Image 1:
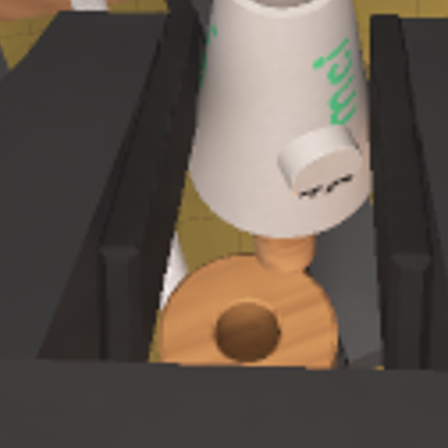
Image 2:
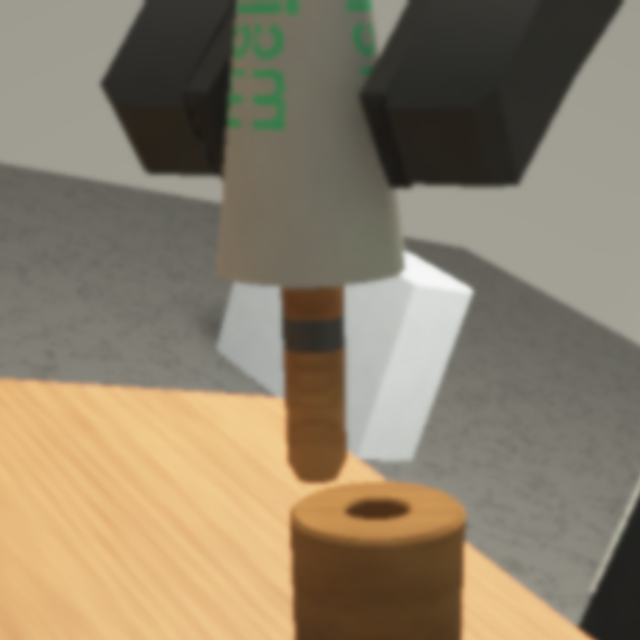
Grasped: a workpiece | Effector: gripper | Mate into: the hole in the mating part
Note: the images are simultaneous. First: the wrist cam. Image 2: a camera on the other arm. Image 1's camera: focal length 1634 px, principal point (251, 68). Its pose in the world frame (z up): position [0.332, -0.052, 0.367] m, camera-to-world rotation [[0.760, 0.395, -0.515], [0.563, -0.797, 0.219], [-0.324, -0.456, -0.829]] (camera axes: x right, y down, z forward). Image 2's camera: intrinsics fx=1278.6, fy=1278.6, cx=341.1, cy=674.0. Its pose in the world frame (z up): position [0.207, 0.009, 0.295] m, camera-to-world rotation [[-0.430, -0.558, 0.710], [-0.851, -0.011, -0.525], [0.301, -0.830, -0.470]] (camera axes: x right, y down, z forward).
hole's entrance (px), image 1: (247, 330)
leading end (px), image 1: (284, 257)
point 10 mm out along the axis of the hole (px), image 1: (244, 264)
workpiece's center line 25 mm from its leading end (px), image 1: (283, 54)
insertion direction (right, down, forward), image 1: [0.02, 0.57, 0.82]
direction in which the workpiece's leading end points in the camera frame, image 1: [0.02, 0.57, 0.82]
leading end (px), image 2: (317, 477)
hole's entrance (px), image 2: (377, 508)
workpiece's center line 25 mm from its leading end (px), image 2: (306, 84)
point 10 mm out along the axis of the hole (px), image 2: (376, 371)
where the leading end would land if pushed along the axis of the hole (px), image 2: (318, 521)
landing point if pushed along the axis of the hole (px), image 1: (284, 278)
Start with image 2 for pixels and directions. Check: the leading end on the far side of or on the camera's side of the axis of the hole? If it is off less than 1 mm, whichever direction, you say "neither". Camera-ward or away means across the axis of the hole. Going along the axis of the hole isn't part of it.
camera's side
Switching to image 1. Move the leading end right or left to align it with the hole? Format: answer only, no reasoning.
left
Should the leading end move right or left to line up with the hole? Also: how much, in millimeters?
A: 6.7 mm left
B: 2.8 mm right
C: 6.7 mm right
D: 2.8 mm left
D
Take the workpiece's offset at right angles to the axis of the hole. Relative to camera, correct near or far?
Near
